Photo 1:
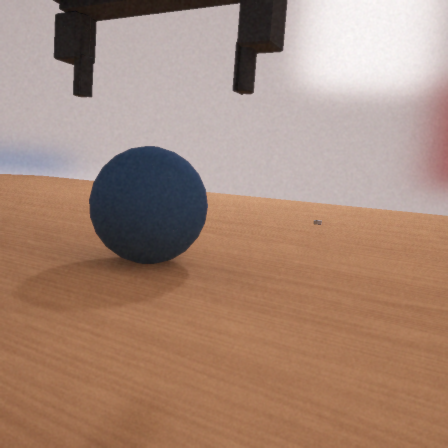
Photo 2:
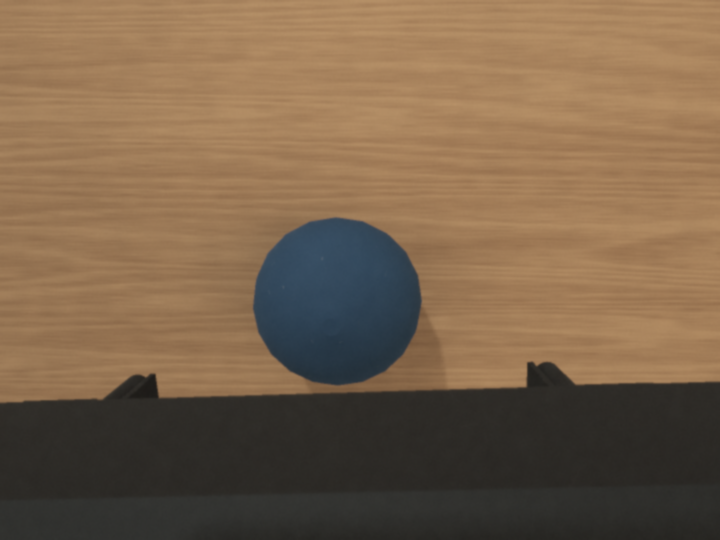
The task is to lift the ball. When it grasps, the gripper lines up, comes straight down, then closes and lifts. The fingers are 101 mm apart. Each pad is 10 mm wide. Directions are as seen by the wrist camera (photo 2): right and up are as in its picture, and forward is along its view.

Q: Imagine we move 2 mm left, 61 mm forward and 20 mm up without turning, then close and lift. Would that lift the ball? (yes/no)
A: yes

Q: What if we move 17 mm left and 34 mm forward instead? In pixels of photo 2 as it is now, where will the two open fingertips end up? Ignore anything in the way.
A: (153, 362) and (439, 353)

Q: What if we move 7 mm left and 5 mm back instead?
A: (121, 394) and (506, 382)

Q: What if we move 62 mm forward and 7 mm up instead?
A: (226, 330) and (468, 322)
